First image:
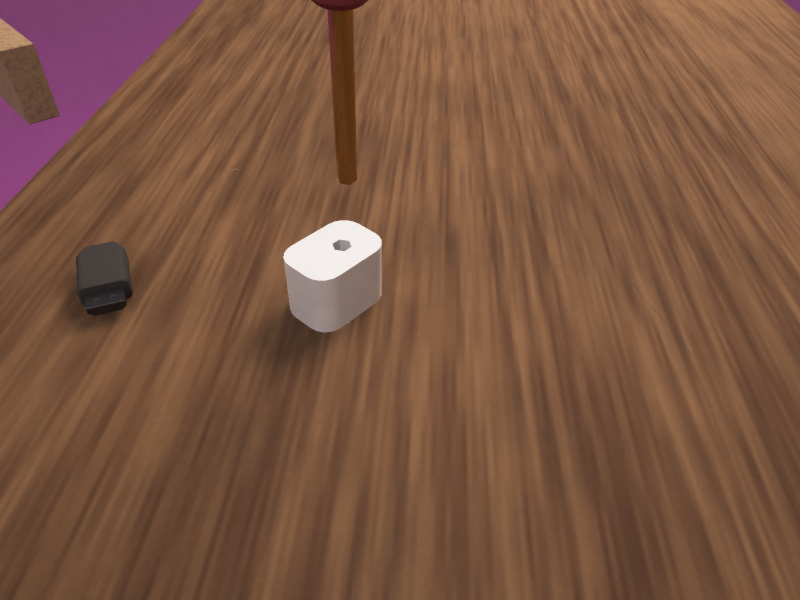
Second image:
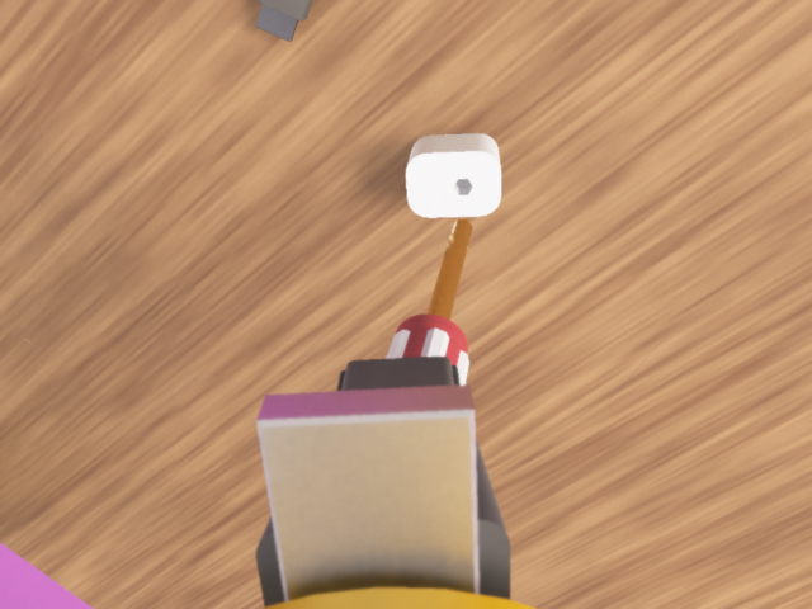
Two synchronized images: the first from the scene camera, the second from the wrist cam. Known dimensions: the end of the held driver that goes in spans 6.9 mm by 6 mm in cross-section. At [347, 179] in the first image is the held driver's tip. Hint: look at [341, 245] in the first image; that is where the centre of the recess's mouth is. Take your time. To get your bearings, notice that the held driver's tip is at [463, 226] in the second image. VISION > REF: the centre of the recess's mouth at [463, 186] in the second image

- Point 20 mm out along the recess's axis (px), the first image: [339, 200]
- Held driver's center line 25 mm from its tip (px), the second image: [452, 264]
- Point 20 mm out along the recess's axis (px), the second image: [462, 205]
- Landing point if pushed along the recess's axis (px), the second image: [463, 197]
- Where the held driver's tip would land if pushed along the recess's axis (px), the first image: [349, 249]

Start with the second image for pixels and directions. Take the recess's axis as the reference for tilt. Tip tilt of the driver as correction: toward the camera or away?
As correction, the tip should be tilted 8° away from the camera.

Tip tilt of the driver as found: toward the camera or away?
As found, the tip is tilted 8° toward the camera.

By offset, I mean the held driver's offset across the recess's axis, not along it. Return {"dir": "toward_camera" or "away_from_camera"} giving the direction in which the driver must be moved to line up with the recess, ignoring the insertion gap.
{"dir": "toward_camera"}

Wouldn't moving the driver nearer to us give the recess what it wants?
Yes
